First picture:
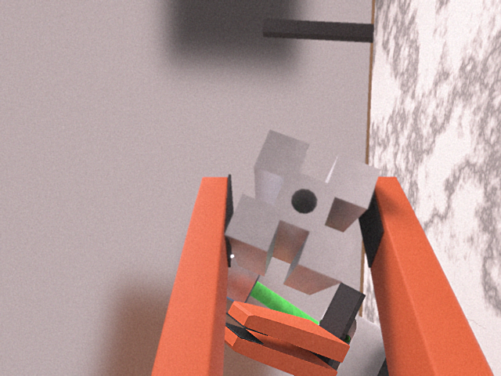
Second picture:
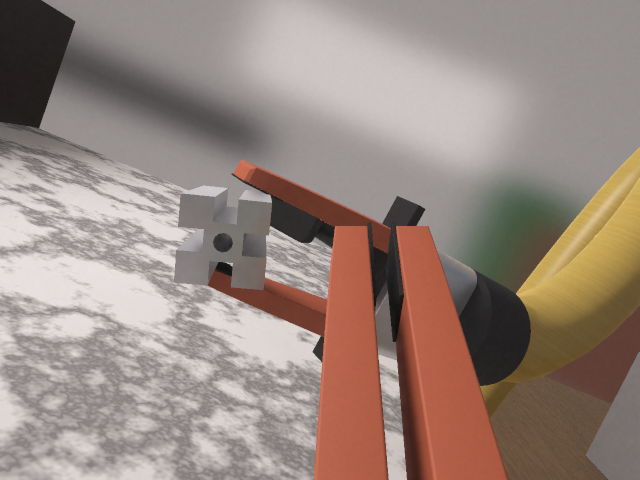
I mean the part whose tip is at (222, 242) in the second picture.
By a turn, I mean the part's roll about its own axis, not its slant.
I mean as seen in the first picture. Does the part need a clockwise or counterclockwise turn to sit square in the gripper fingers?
counterclockwise

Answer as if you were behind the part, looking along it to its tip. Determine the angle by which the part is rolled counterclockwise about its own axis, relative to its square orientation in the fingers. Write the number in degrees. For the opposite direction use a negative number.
-22

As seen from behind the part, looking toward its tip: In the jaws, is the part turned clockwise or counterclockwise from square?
clockwise

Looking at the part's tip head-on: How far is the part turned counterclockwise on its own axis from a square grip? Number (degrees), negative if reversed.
22
